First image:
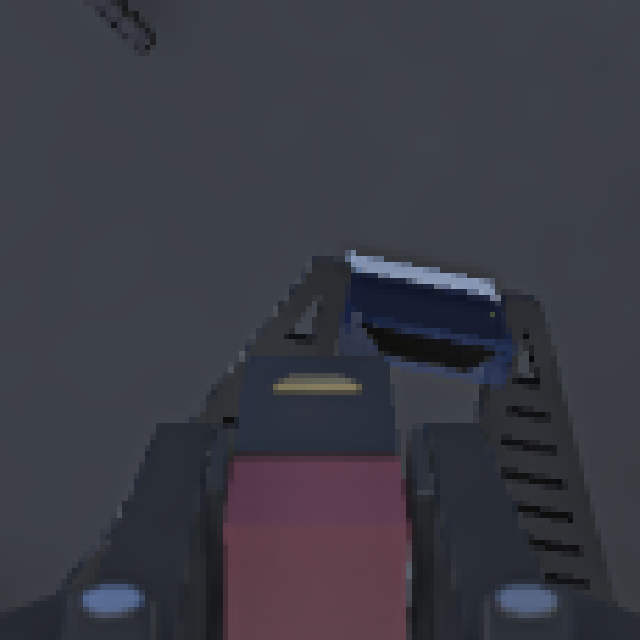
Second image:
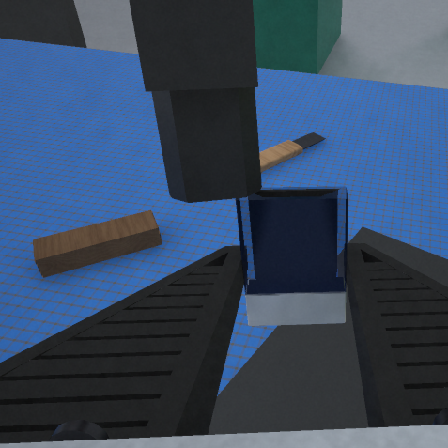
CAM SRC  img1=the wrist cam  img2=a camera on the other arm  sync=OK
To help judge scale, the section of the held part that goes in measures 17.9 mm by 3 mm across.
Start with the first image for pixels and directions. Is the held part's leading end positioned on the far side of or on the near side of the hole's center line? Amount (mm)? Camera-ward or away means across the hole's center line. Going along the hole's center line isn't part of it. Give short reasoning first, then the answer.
The first image: tip at (317, 365), hole at (428, 350)
The second image: tip at (217, 197), hole at (292, 193)
Let g be the gap along the axis, d the offset away from the first image's camera, and s the offset to the right in the first image
s ≈ -15.4 mm
In the first image it looks -1.1 mm out along the axis: 0.31 g + 0.95 d + 0.1 s = -1.1
In the second image it looks -0.4 mm out along the axis: 0.92 g - 0.39 d + 0.1 s = -0.4
Solving: g = 1.3 mm, d = 0.1 mm
Answer: Far side, 0.1 mm
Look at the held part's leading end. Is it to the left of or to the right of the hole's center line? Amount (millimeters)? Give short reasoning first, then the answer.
Tip at (317, 365), hole at (428, 350)
Gap along the axis ≈ 1.3 mm
Pushed straight in, it lands at (317, 362)
Its miss has a component of 112.1 px left
Scale that way ≈ 7.3 px/mm
Offset = 112.1 / 7.3 = 15.4 mm
Answer: Left, 15.4 mm
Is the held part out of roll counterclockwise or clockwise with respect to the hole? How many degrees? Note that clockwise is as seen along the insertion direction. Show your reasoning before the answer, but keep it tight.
Across its tip, its midline runs from (257, 365) to (376, 365)
Matched to the hole, that would run from (258, 354) to (375, 376)
So it's rolled about 11° counterclockwise
Answer: Counterclockwise, 11°
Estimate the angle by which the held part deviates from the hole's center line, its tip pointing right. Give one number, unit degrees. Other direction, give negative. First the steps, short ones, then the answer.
Tip at (317, 365)
50 mm back along its center line: (316, 509)
If it were straight, that would be at (316, 509)
The difference has a component of 0.0 px left
At about 9.22 px/mm, that's 0.0 / 9.22 = 0.0 mm
Its tail end leans asin(0.0 / 50) = 0° that way
Answer: 0
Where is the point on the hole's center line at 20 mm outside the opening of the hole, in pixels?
(438, 399)
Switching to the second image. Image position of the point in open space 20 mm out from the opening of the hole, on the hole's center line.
(288, 95)
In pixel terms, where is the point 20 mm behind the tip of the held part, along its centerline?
(204, 94)
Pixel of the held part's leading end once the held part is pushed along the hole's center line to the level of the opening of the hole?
(218, 203)
